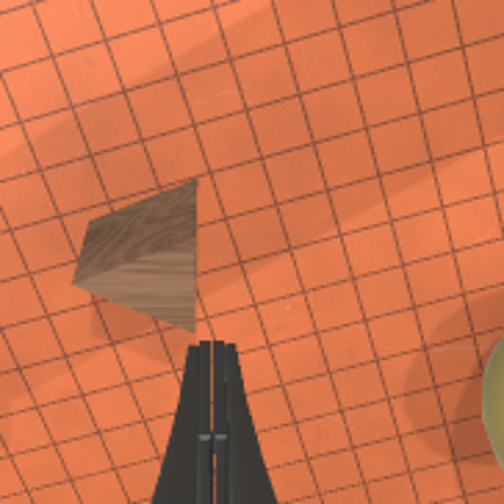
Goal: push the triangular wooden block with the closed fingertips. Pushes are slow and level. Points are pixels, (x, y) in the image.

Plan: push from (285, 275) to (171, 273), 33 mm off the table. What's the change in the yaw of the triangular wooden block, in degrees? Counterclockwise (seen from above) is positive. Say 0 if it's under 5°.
0

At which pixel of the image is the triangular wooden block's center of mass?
(157, 251)

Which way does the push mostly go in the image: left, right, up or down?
left
